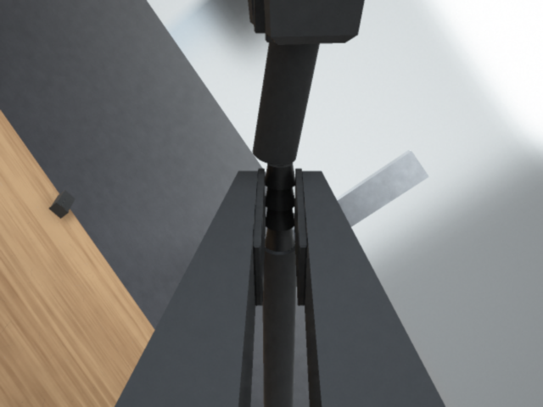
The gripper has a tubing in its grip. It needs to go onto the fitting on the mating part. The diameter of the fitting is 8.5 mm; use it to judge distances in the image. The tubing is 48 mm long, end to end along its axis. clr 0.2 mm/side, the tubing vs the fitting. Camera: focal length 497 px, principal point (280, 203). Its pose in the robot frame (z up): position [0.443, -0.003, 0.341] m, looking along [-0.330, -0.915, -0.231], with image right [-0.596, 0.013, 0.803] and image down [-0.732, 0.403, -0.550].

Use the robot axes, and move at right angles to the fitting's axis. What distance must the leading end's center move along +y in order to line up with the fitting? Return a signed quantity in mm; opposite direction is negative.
0
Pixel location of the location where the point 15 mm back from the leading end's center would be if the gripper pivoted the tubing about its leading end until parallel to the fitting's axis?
(274, 97)
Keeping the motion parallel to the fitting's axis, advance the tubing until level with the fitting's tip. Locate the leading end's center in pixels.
(274, 163)
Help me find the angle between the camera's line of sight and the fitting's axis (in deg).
68.3°
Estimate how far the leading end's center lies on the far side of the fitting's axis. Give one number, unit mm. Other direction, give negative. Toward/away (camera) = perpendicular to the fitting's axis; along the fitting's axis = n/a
0
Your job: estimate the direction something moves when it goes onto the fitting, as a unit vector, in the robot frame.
[-0.80, -0.05, -0.60]
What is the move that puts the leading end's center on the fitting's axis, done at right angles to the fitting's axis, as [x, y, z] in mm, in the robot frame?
[-0.9, -0.2, 1.3]
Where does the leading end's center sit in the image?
(274, 155)
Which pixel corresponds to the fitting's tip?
(280, 162)
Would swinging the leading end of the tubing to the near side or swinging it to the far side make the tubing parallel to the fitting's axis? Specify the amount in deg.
Near side, 6.2°
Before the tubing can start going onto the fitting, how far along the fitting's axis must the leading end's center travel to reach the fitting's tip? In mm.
2 mm
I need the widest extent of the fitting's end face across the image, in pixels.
25 px
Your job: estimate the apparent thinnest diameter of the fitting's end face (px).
9 px
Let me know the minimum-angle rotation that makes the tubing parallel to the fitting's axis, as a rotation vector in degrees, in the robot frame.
[3, 9, -5]
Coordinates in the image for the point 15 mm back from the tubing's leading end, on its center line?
(284, 100)
